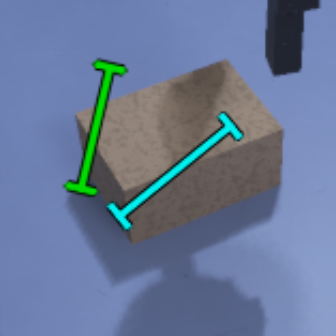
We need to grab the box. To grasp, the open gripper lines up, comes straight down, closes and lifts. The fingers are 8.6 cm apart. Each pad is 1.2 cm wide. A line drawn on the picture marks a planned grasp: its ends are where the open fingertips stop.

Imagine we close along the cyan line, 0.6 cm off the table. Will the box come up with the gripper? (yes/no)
no
